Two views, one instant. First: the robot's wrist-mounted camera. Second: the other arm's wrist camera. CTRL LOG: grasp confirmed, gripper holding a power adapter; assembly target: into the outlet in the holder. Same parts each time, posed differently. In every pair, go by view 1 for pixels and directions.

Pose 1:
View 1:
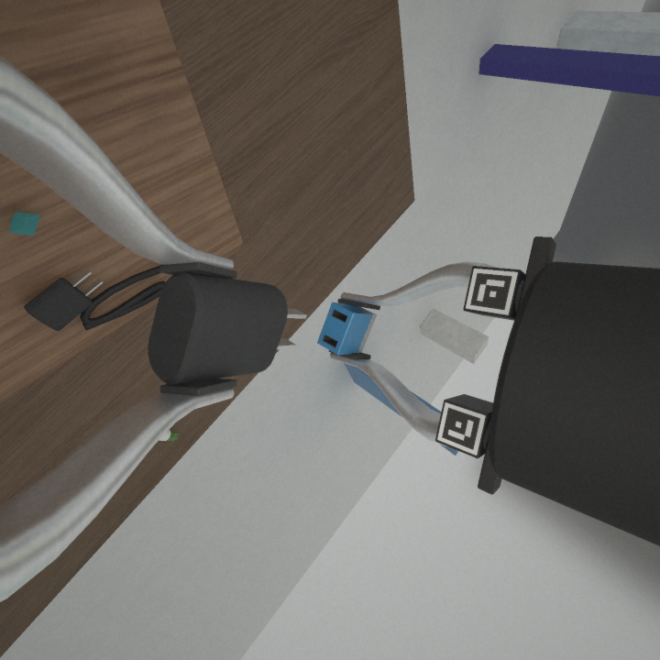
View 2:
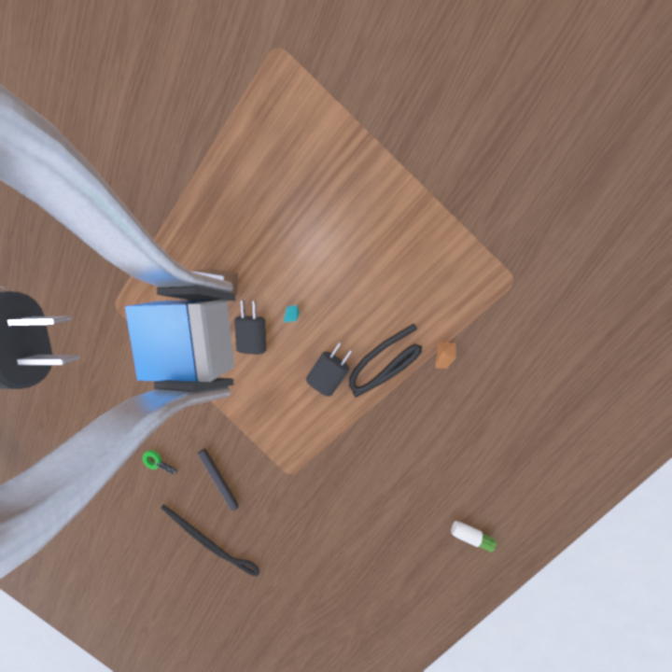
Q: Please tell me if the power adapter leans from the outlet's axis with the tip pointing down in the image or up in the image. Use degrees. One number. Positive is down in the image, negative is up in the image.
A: 0

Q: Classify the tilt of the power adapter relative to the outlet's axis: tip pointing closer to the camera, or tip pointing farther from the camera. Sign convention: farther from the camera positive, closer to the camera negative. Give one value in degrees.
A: 0

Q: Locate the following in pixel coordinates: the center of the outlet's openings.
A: [334, 328]

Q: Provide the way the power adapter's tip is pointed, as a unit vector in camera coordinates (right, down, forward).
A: [0.55, -0.01, 0.83]

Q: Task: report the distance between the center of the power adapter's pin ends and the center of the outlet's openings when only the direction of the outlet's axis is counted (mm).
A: 29 mm

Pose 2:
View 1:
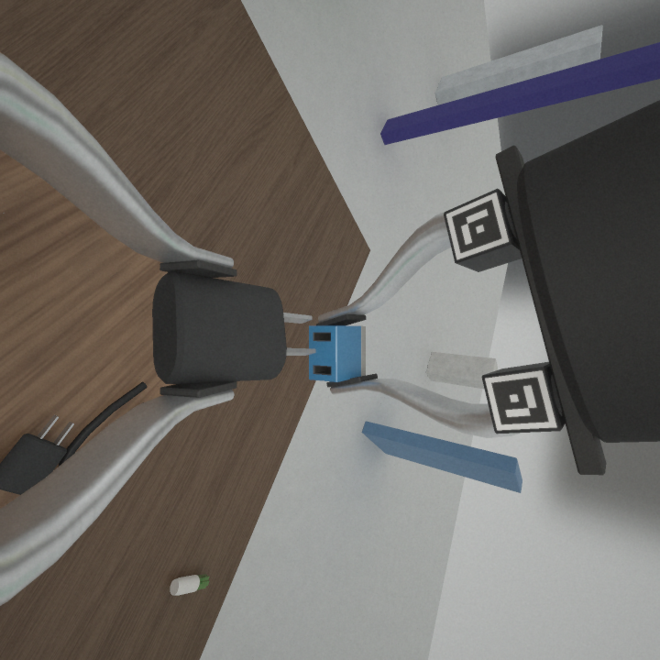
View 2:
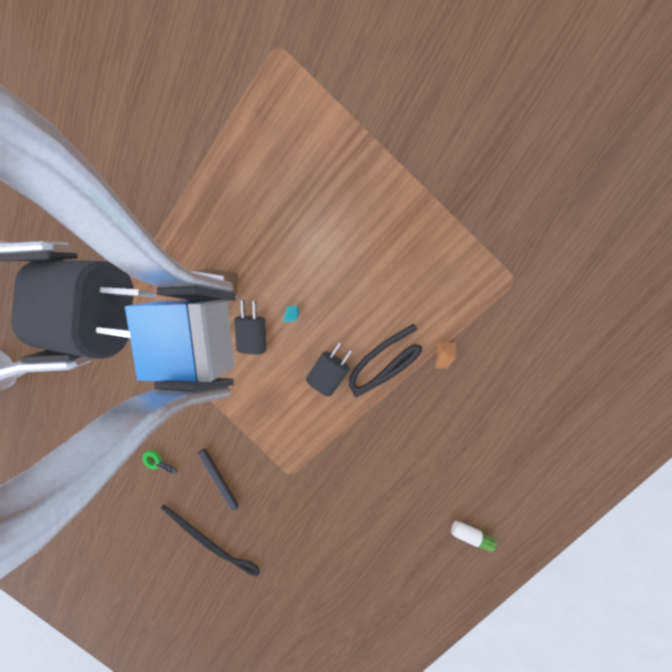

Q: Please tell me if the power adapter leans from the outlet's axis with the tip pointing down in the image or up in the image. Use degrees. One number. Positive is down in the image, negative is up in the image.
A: 5

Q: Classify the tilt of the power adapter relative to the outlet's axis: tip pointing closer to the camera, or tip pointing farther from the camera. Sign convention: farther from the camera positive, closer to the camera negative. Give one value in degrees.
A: -12

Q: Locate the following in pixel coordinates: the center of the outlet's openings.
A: [322, 353]

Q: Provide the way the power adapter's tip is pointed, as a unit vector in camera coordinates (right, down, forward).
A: [0.70, 0.06, 0.71]

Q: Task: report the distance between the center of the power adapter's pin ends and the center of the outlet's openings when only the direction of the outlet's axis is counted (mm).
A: 3 mm

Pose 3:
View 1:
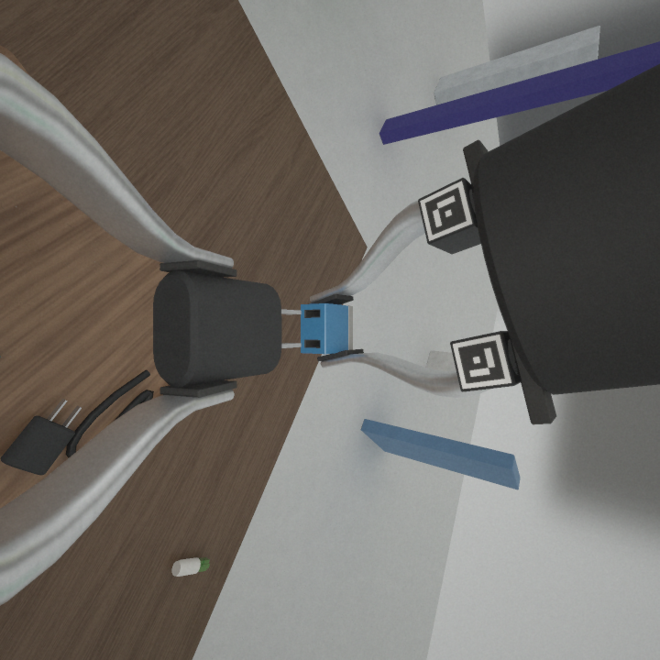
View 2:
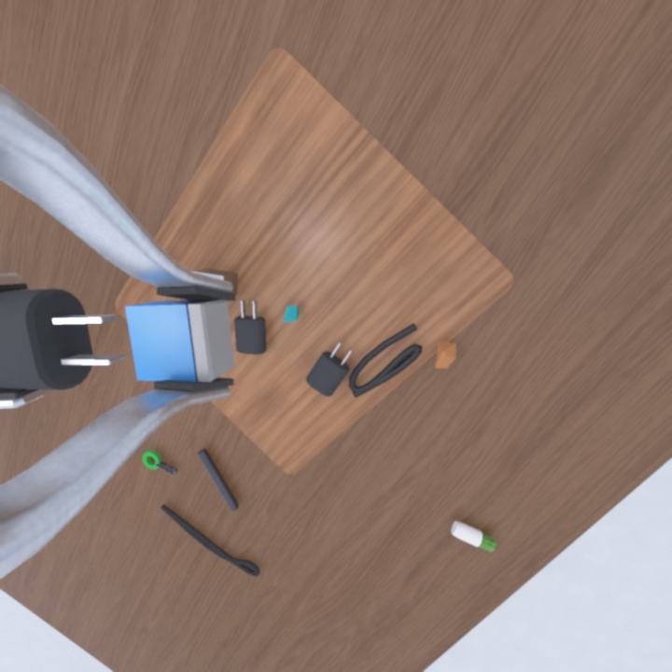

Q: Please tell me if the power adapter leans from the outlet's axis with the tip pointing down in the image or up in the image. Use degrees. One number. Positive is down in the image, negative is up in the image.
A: 0

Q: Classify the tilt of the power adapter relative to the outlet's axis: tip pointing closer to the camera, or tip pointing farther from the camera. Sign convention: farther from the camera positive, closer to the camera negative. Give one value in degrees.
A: 0

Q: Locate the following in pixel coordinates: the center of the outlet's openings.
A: [312, 328]

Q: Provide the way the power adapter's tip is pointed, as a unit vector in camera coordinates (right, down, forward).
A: [0.54, 0.00, 0.84]

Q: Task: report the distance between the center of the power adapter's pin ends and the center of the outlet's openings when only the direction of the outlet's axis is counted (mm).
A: 12 mm

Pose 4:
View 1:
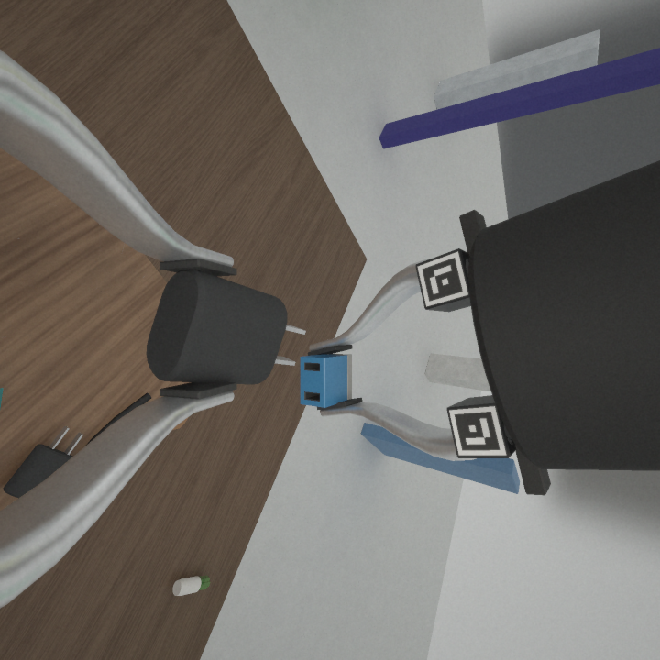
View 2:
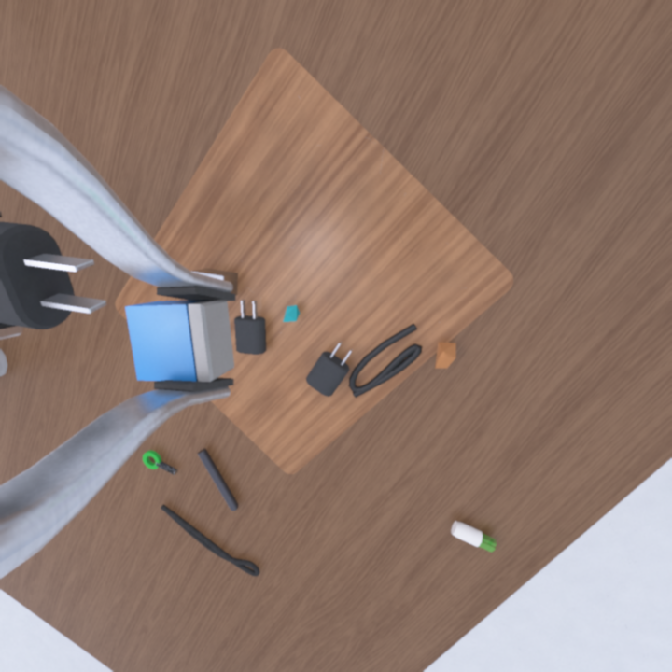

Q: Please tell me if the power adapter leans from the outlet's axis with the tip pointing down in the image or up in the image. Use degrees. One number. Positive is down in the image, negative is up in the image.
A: 9

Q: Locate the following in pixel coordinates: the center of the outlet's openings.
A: [311, 381]

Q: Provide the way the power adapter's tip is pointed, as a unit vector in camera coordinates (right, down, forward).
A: [0.54, 0.15, 0.83]

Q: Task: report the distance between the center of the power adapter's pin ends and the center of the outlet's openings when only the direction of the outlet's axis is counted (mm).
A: 14 mm
